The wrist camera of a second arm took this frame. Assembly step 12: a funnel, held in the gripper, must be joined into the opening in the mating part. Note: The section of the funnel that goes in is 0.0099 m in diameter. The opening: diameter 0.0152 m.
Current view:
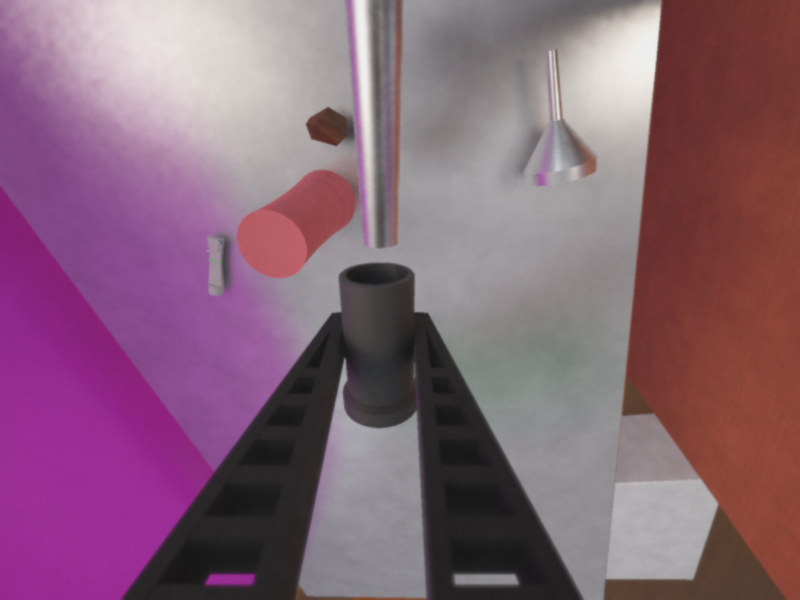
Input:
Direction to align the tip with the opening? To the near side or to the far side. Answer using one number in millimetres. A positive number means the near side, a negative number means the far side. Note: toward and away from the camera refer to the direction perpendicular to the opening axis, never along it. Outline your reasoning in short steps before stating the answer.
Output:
Tip at (381, 241), opening at (376, 273)
Gap along the axis ≈ 8.7 mm
Pushed straight in, it lands at (382, 278)
Its miss has a component of 5.3 px to the near side
Scale that way ≈ 1.44 px/mm
Offset = 5.3 / 1.44 = 3.7 mm
=> -3.7
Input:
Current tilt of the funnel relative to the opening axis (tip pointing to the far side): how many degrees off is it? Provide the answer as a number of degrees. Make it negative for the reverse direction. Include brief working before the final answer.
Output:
Tip at (381, 241)
30 mm back along its center line: (376, 82)
If it were straight, that would be at (376, 84)
The difference has a component of 2.5 px to the near side
At about 0.93 px/mm, that's 2.5 / 0.93 = 2.7 mm
Its back end leans asin(2.7 / 30) = 5° that way, so its tip points to the far side
=> 5
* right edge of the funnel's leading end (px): (398, 241)
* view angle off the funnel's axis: 70°
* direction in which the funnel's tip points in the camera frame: [0.00, 0.87, 0.49]
